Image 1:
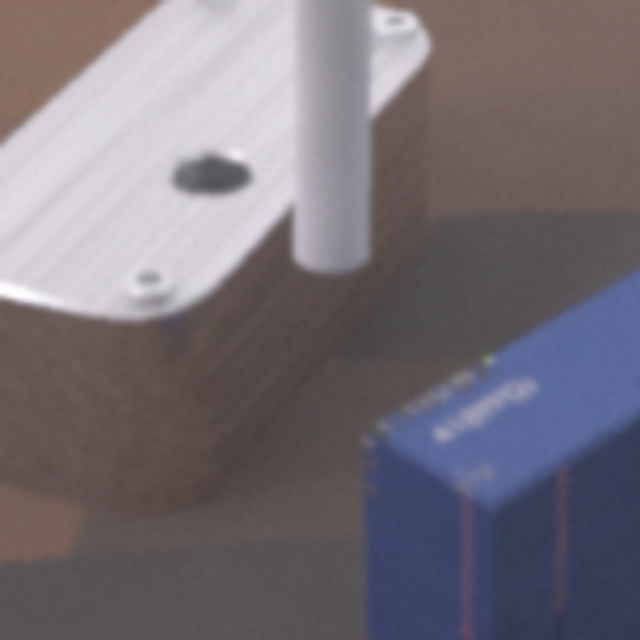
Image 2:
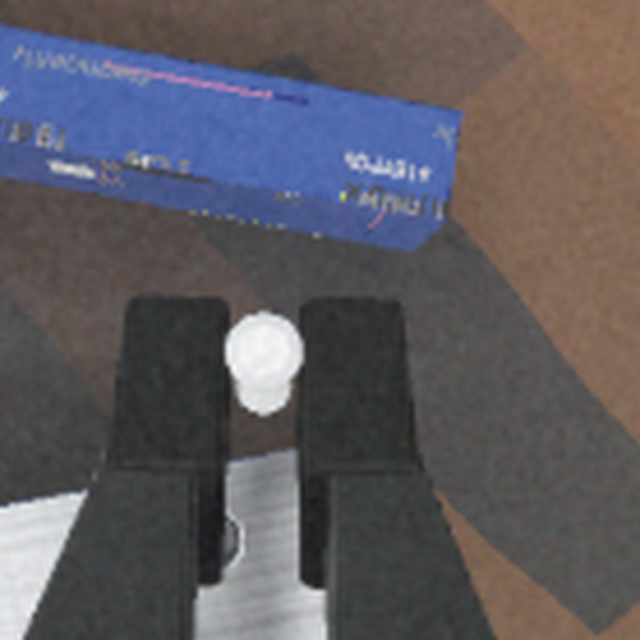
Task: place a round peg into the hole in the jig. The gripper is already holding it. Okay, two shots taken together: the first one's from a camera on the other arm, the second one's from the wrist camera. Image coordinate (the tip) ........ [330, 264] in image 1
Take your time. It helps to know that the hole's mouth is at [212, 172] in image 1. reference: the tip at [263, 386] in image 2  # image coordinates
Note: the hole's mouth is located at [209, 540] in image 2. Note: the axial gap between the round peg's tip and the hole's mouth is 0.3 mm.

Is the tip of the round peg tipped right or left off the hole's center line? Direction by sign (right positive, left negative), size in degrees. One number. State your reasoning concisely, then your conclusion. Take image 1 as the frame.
Tip at [330, 264]
20 mm back along its center line: [333, 88]
If it were straight, that would be at [326, 94]
The difference has a component of 7.4 px right
At about 10.13 px/mm, that's 7.4 / 10.13 = 0.7 mm
Its rear end leans asin(0.7 / 20) = 2° that way, so its tip points left
Answer: -2

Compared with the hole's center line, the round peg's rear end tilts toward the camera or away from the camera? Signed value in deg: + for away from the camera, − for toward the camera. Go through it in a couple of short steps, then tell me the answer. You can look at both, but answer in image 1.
If it were straight, the round peg would be seen about 57° from end-on
It's seen about 61° from end-on
Its rear end leans 61 - 57 = 4° away from the camera, so its tip points toward the camera
Answer: 4

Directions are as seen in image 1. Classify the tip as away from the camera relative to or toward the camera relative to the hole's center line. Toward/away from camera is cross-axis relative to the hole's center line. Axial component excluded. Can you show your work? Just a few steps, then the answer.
Tip at [330, 264], hole at [212, 172]
Gap along the axis ≈ 0.3 mm
Pushed straight in, it lands at [331, 267]
Its miss has a component of 99.4 px toward the camera
Scale that way ≈ 5.0 px/mm
Offset = 99.4 / 5.0 = 19.9 mm
Answer: toward

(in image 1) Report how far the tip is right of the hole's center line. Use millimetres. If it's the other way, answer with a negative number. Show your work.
Tip at [330, 264], hole at [212, 172]
Gap along the axis ≈ 0.3 mm
Pushed straight in, it lands at [331, 267]
Its miss has a component of 114.8 px right
Scale that way ≈ 9.49 px/mm
Offset = 114.8 / 9.49 = 12.1 mm
Answer: 12.1
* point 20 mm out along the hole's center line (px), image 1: [203, 8]
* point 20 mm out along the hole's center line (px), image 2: [215, 545]
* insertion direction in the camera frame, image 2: [-0.08, 0.23, 0.97]
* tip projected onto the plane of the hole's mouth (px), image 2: [263, 387]
